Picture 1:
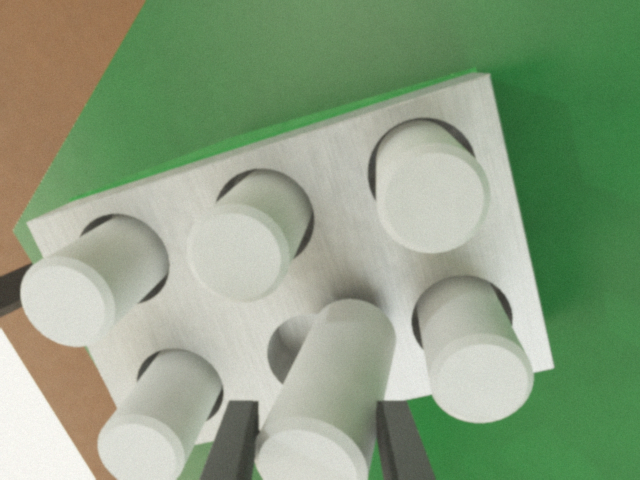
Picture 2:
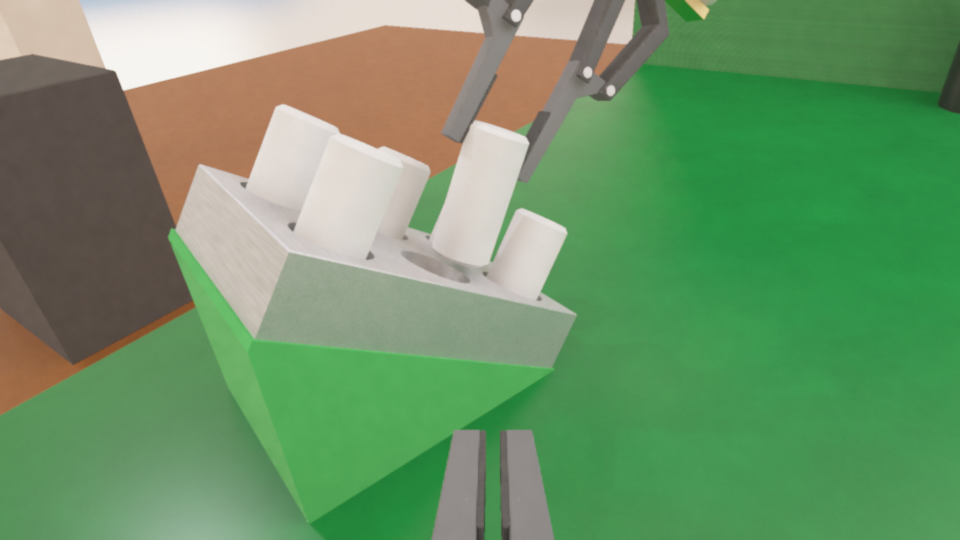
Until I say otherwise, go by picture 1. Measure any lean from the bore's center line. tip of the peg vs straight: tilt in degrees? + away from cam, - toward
-5°
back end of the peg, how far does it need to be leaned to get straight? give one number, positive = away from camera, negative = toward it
-5°
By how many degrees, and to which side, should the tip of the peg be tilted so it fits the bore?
8° to the left
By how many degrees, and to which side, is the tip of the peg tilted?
8° to the right
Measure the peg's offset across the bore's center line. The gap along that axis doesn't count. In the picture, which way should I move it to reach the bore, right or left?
left
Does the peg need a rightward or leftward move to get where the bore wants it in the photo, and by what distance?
Leftward, 12.8 mm
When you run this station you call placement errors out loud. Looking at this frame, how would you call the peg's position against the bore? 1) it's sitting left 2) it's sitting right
2
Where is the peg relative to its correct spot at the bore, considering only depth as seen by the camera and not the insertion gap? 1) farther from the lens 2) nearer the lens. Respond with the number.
2
